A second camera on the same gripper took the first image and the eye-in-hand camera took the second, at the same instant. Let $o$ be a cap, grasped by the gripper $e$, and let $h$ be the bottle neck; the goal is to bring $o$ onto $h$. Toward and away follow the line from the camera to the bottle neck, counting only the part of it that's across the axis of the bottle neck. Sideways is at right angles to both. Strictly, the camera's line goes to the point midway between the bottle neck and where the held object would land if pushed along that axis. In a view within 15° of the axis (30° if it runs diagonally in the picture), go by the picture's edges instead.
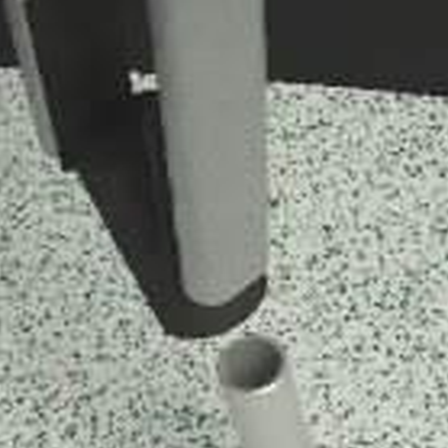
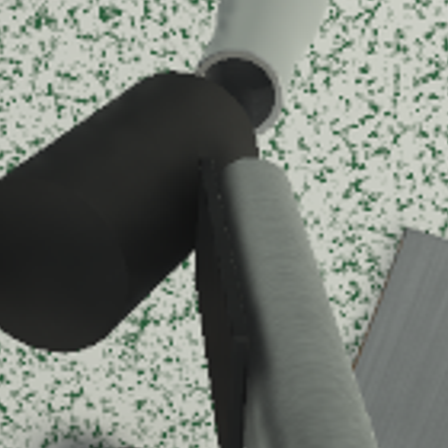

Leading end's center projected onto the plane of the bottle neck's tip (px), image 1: (231,355)
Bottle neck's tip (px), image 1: (251,363)

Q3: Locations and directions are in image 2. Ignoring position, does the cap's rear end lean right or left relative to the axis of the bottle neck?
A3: Left
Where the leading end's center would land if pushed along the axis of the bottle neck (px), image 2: (204,103)
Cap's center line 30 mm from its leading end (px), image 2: (44,263)
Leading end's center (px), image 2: (184,146)
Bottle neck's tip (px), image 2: (235,95)
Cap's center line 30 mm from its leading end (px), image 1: (129,134)
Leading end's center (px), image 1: (212,298)
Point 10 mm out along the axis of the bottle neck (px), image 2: (223,126)

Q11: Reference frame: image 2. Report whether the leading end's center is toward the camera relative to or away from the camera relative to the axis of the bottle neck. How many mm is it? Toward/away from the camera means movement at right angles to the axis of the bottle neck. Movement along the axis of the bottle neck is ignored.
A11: Away, 2.3 mm

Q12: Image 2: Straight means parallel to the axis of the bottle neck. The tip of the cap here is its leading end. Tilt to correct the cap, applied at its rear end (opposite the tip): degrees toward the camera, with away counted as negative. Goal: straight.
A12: 6°

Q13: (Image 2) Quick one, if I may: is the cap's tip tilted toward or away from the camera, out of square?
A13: Toward

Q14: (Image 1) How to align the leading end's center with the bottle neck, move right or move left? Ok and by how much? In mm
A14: Right, 2.5 mm

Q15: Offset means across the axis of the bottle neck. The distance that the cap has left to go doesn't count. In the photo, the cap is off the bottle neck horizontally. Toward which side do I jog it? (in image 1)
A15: The right side
